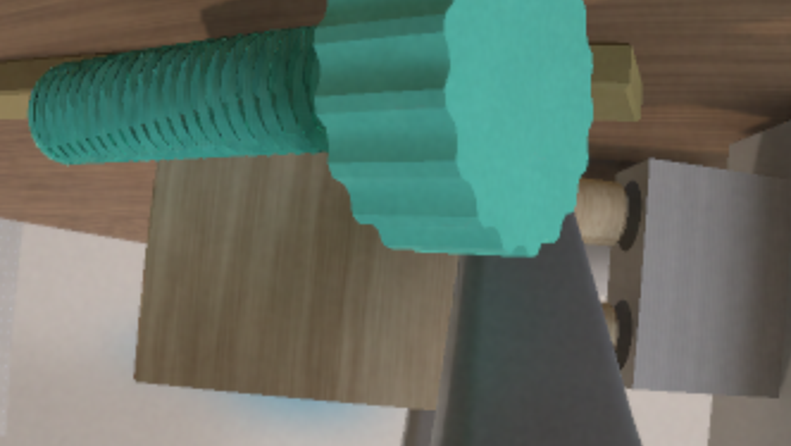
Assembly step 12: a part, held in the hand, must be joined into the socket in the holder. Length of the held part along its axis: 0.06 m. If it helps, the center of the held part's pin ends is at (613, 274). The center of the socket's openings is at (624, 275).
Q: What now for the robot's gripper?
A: It's lined up and straight, so guide it straight in.
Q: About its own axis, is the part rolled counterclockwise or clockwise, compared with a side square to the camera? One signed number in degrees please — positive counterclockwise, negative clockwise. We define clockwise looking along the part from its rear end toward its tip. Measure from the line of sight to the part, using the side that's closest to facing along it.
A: 5
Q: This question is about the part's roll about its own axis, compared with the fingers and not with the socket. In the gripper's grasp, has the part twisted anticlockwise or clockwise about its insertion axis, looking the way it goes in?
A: Clockwise
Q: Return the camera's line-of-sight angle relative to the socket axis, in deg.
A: 71
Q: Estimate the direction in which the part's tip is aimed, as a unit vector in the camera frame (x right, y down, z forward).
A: [0.98, 0.10, 0.17]
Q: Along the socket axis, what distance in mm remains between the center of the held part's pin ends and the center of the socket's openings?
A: 1 mm
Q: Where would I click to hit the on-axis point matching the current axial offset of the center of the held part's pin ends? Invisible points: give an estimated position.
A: (614, 274)
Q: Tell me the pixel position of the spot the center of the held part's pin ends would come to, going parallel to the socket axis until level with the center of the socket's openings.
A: (624, 275)
